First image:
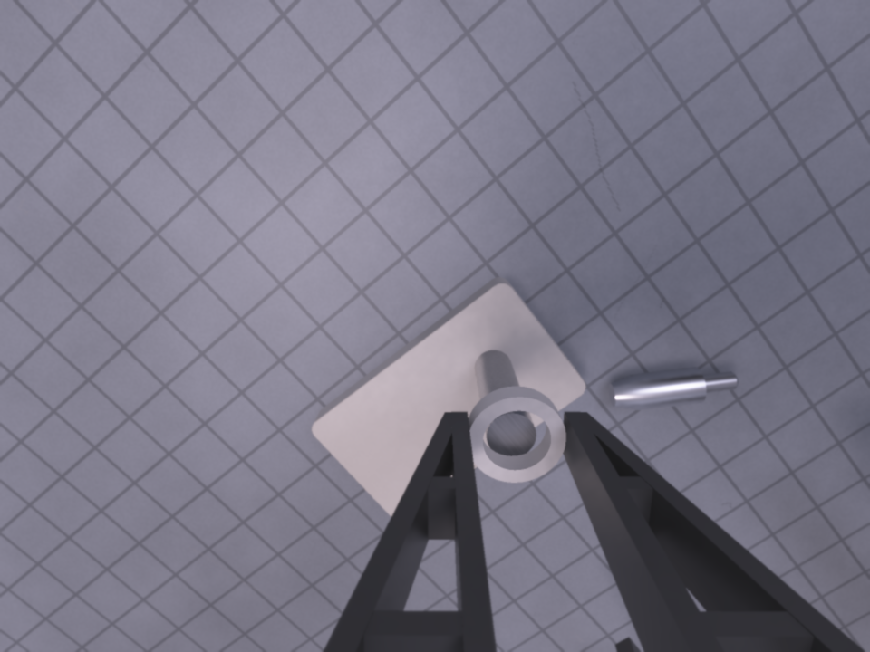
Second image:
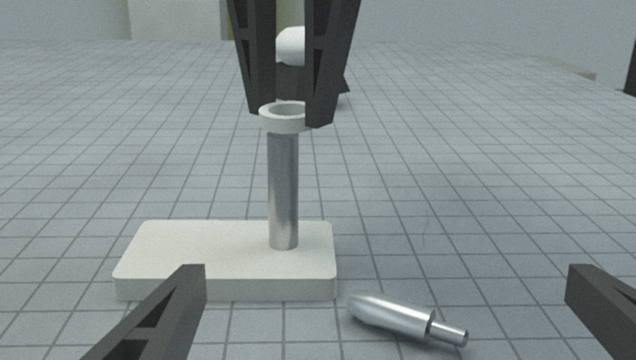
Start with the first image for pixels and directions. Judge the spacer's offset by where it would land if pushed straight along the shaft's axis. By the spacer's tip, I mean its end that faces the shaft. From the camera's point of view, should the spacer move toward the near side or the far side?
Toward the far side.

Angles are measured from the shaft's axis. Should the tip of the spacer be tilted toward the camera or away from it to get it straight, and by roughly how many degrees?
Away from the camera, 3.0°

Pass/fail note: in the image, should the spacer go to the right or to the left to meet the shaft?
To the left

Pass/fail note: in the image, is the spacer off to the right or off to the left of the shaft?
Off to the right
